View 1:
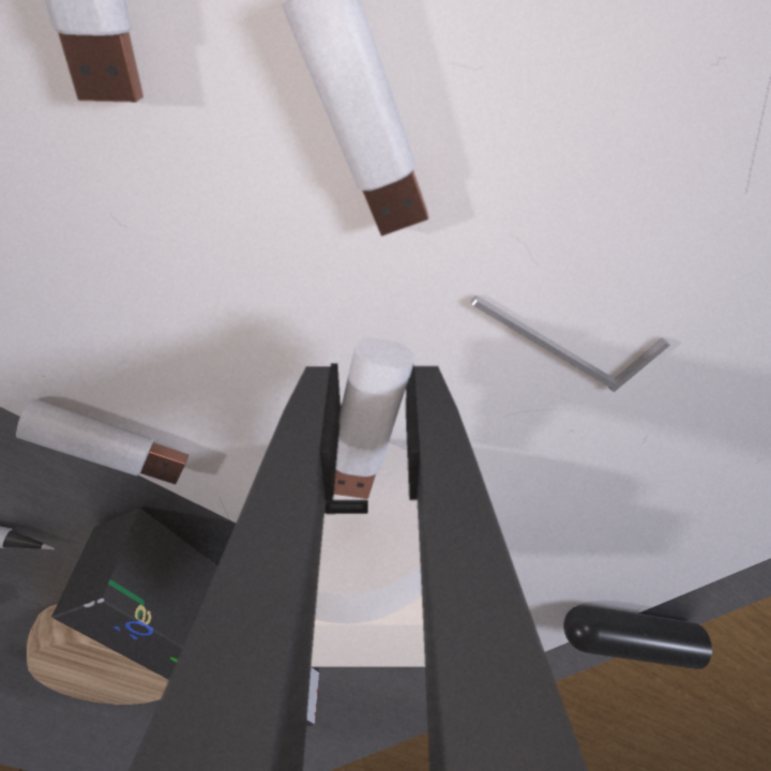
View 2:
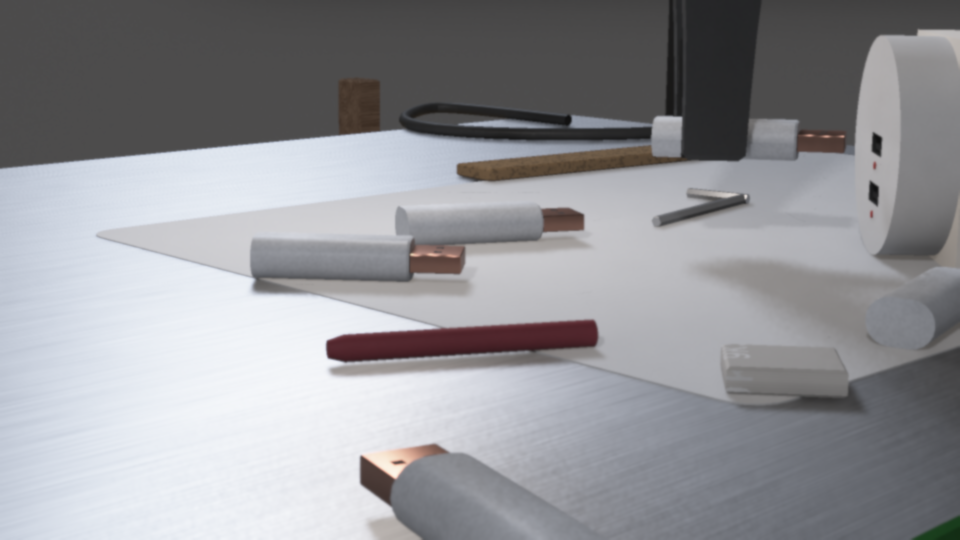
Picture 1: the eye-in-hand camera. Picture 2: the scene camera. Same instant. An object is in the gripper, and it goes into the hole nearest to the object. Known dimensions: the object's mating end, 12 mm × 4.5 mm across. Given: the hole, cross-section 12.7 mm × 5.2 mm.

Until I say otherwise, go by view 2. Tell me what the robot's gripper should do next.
Tilt the object's back end 12 degrees nearer to the camera, pivoting on its tip. Move the object 0.6 mm nearer to the camera. Then push it straight in.
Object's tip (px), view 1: (347, 490)
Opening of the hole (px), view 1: (346, 506)
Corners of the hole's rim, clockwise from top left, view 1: (325, 499), (368, 499), (368, 514), (323, 514)
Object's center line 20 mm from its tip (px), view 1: (361, 441)
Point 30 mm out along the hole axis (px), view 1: (341, 433)
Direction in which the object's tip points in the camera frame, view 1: [-0.21, 0.76, 0.62]
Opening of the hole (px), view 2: (876, 144)
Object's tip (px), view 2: (845, 142)
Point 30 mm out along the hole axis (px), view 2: (758, 142)
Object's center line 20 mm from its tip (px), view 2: (766, 139)
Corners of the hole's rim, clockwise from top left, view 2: (872, 131), (882, 137), (881, 157), (871, 151)
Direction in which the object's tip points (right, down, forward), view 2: [0.96, 0.05, -0.26]
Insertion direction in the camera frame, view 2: [1.00, 0.02, -0.04]
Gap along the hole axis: 7.7 mm
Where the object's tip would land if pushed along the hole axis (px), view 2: (876, 142)
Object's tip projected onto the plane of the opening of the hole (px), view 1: (348, 508)
